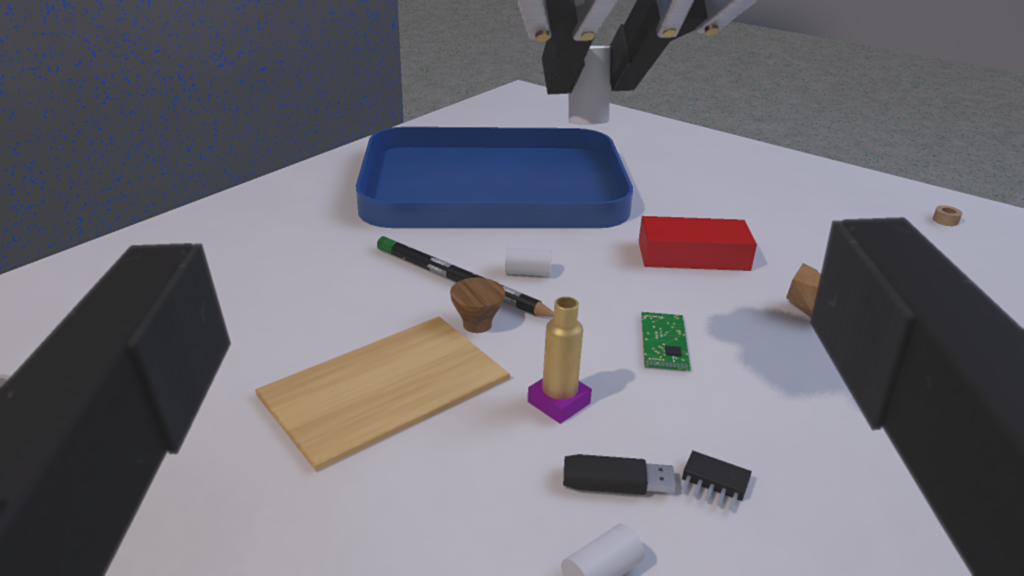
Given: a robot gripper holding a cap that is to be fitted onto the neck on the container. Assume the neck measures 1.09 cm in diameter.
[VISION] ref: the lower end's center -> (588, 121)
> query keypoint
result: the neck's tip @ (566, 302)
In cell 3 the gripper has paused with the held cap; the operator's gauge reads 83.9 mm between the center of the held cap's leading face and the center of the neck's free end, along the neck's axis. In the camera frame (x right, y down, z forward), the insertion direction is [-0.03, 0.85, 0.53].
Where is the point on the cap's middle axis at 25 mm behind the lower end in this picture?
(589, 55)
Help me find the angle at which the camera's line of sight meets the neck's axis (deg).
57°
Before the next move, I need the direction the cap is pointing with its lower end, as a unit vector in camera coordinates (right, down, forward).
[0.03, 0.94, 0.34]
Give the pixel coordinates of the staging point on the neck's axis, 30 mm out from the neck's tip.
(571, 243)
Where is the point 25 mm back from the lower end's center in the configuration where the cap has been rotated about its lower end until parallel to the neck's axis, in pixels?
(594, 57)
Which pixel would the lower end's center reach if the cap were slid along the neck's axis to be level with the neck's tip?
(573, 301)
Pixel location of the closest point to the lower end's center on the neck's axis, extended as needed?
(580, 122)
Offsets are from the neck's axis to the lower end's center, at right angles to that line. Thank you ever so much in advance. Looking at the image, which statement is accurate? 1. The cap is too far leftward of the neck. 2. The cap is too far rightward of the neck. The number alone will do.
2
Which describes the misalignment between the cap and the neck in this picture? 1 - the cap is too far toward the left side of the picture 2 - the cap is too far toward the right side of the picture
2
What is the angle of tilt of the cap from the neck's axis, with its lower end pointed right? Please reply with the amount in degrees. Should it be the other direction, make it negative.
4
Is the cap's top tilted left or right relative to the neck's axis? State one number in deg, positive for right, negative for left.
-4
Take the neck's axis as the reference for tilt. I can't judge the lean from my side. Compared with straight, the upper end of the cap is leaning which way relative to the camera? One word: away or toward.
away
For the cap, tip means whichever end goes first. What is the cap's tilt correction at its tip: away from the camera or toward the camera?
The tip needs 12° away from the camera.
